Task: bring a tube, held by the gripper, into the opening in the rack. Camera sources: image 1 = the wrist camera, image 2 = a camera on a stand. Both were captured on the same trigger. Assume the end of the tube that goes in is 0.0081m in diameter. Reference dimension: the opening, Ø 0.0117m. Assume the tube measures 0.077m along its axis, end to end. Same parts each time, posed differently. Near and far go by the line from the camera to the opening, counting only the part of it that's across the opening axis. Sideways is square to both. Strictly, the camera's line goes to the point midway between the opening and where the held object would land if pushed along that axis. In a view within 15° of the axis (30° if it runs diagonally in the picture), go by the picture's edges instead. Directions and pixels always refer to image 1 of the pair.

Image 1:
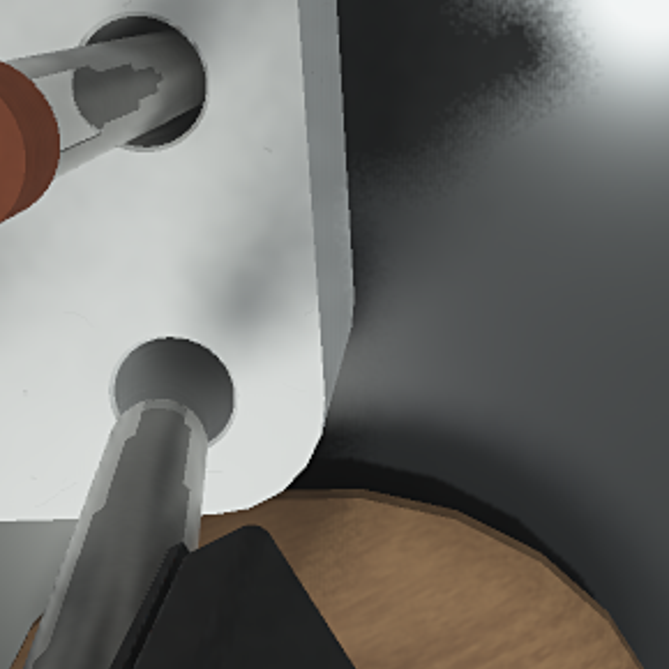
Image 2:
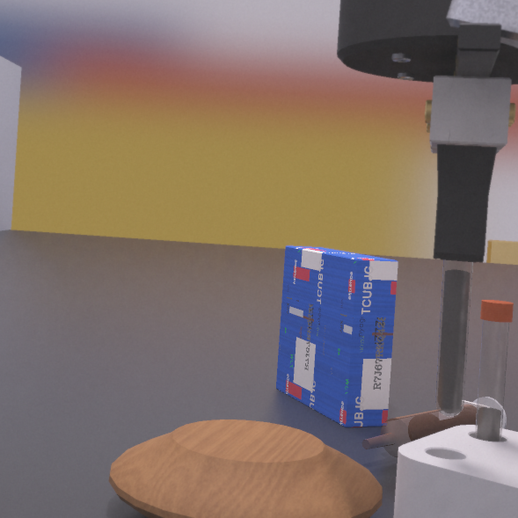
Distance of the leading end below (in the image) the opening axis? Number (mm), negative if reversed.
-1
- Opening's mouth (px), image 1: (173,395)

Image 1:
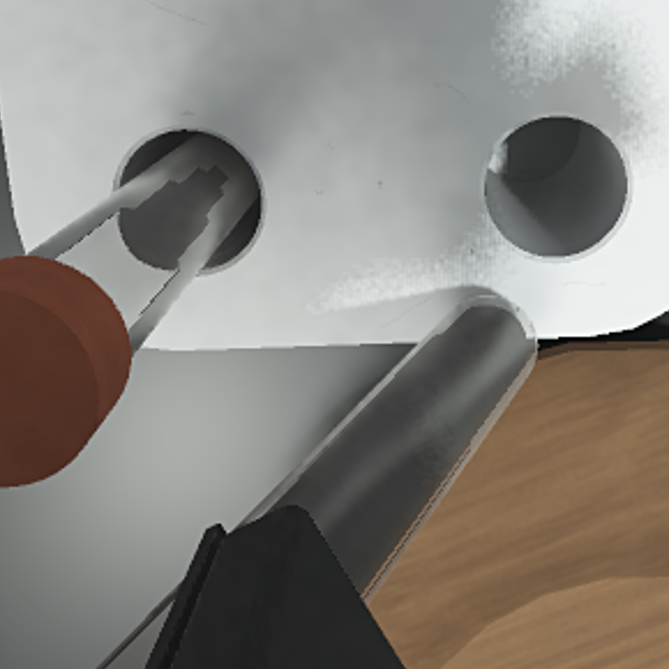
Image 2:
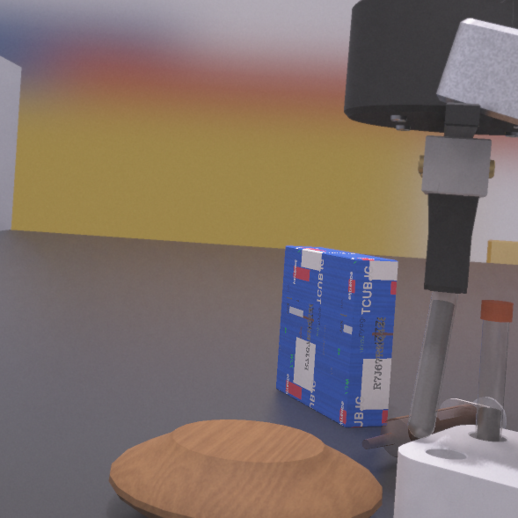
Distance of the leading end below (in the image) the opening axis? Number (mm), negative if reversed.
12
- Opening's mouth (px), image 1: (556,189)

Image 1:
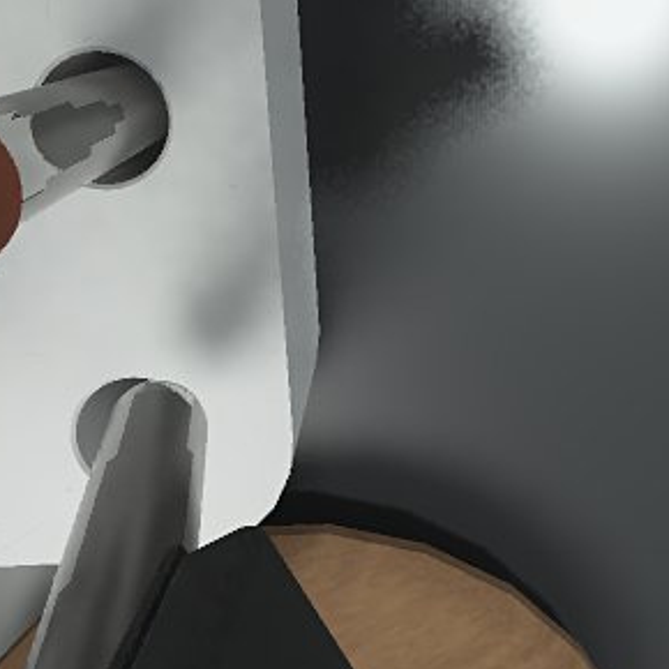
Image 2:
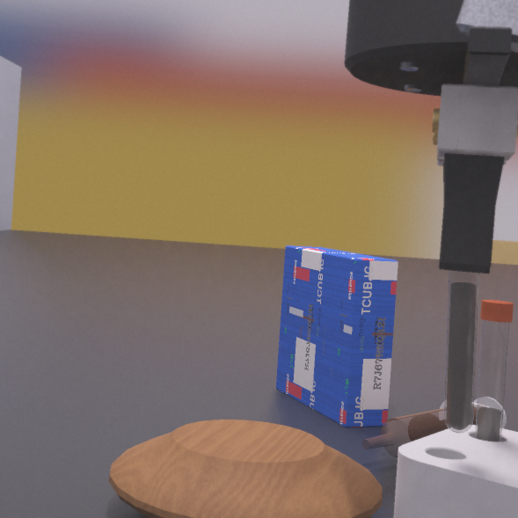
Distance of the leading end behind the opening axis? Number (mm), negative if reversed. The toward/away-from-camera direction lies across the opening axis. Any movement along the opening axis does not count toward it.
-7
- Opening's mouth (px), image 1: (137,437)

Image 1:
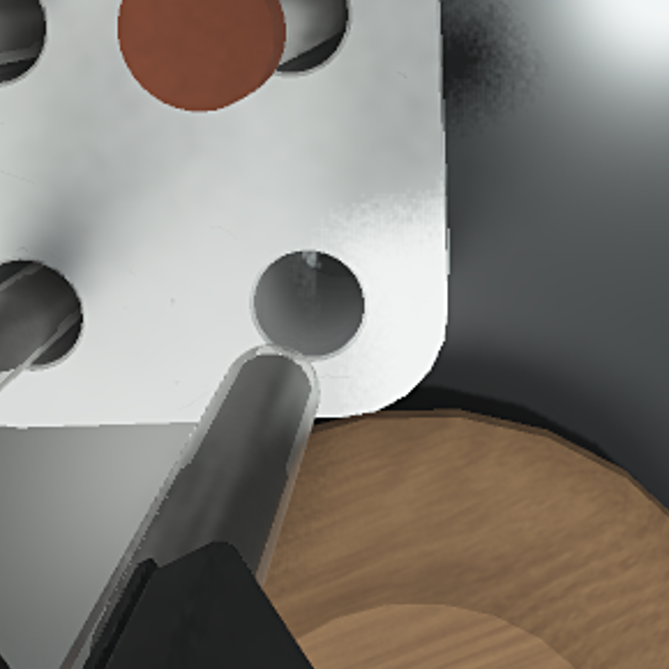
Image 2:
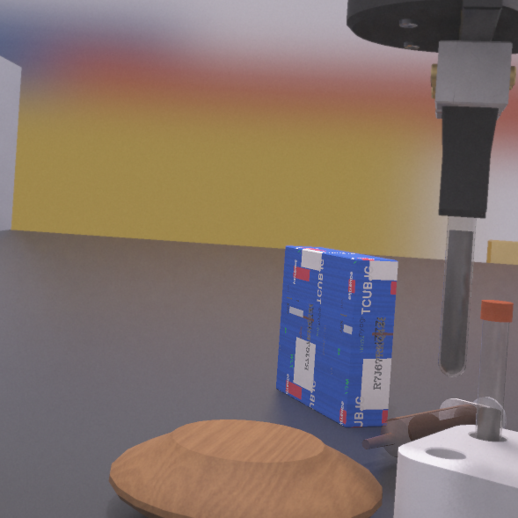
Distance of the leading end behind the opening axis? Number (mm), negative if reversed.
0
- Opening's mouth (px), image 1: (308,305)

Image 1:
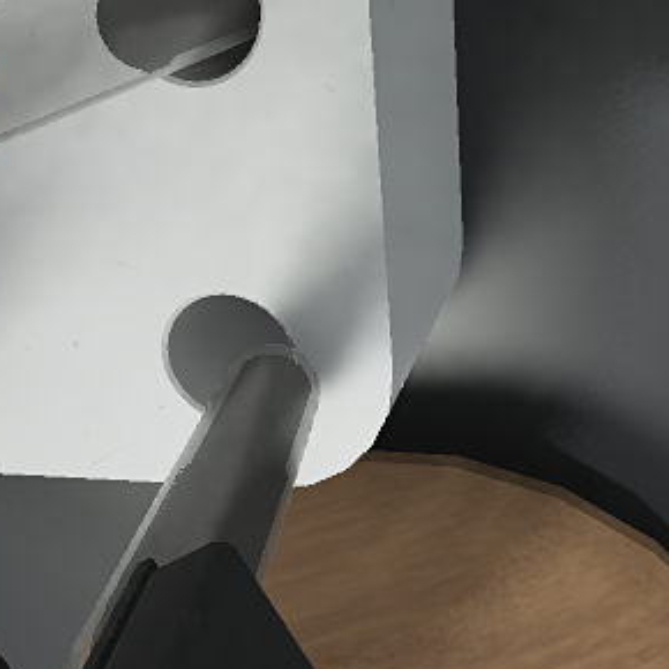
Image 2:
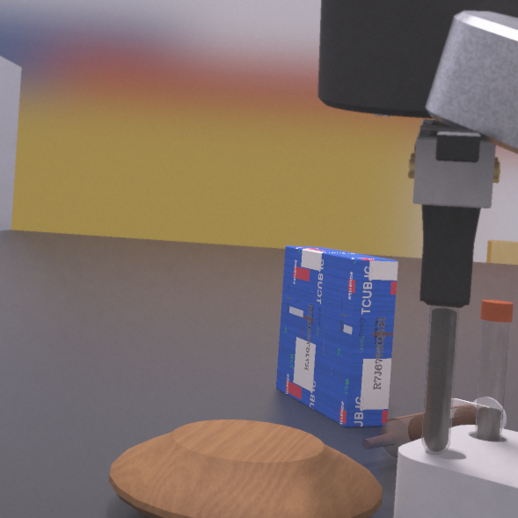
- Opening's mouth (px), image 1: (229,358)

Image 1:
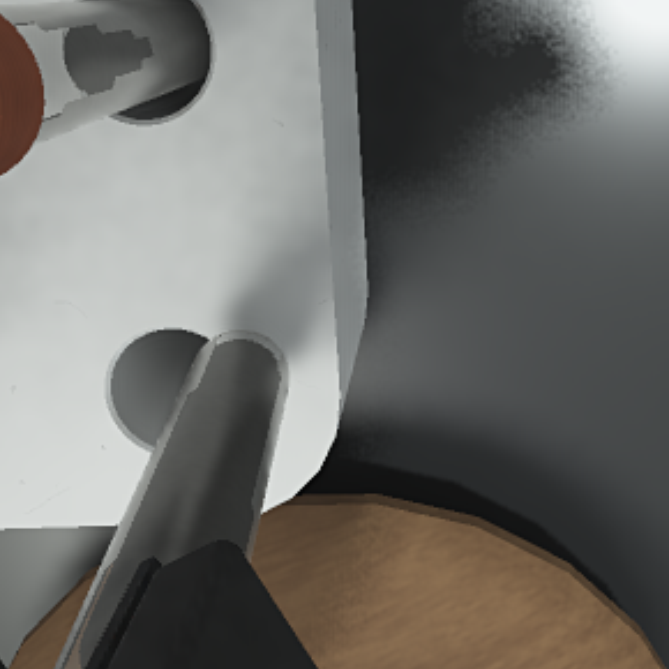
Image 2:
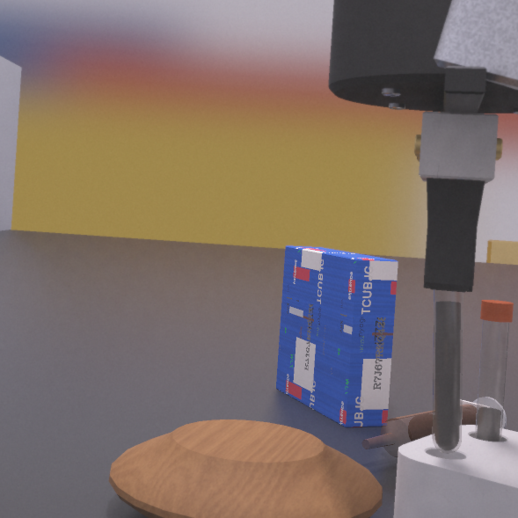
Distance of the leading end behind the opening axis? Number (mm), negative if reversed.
-7
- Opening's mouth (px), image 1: (175,392)
